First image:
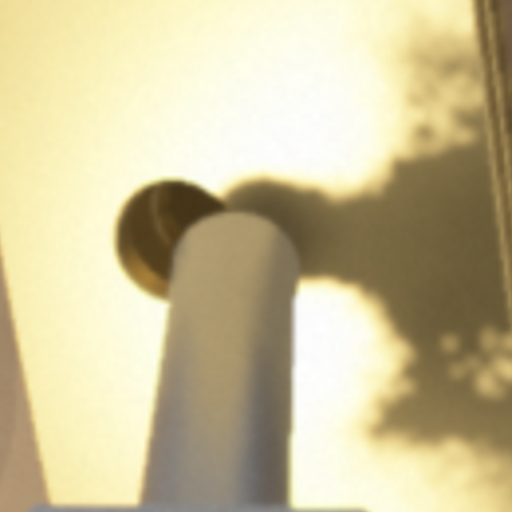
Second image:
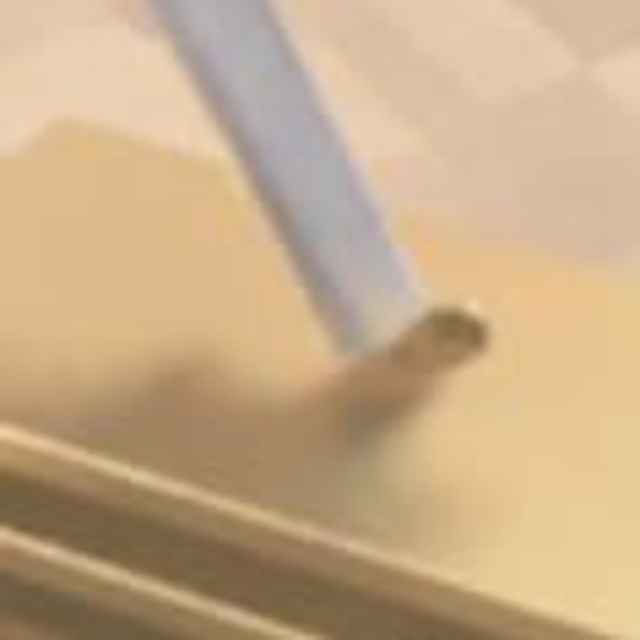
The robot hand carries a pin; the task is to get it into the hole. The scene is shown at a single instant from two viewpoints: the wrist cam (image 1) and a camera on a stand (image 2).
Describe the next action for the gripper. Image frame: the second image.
Swing the pin's back end 17.5 degrees right and 5.8 degrees toward the camera, pivoting on its leading end. Shift the pin 6.2 mm right and 5.8 mm away from the camera. Then slide it straight in.
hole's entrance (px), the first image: (175, 241)
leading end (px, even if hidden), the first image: (236, 258)
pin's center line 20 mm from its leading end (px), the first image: (227, 362)
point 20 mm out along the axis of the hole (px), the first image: (126, 289)
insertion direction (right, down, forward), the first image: [0.16, -0.22, 0.96]
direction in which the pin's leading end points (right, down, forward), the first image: [0.00, -0.48, 0.88]
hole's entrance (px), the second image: (433, 337)
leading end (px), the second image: (382, 331)
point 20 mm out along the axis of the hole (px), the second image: (418, 206)
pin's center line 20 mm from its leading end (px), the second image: (314, 203)
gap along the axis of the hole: 6.5 mm
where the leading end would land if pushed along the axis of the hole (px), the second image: (387, 374)
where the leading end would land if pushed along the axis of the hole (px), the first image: (249, 244)
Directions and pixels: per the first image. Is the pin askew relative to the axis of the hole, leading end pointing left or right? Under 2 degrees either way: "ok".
left
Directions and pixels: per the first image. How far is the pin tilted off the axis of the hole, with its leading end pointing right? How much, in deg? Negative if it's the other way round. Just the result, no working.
-9.0
